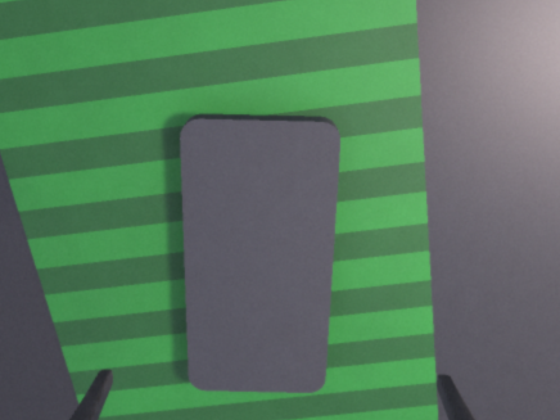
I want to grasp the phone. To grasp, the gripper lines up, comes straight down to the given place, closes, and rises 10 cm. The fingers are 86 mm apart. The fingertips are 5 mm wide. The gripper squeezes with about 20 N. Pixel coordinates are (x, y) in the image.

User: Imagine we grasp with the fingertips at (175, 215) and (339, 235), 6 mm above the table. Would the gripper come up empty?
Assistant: No
